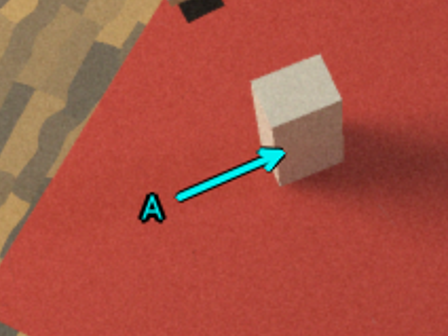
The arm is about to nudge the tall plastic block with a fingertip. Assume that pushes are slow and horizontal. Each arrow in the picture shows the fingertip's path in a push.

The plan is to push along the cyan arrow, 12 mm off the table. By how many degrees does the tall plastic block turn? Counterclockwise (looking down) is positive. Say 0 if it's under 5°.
0
